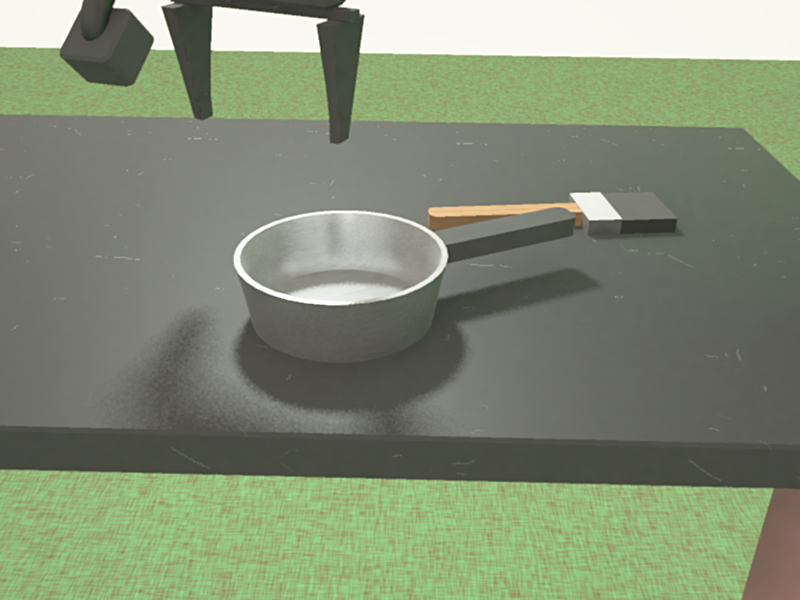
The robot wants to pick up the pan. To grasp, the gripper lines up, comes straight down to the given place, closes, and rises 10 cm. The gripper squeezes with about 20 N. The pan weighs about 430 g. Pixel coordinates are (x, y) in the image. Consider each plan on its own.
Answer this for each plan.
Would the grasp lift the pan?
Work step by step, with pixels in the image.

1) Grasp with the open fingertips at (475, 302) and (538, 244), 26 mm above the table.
Way in: a finger hits the pan at (539, 225).
Answer: No.

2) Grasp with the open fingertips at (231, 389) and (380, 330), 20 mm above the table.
Way in: a finger hits the pan at (386, 298).
Answer: No.
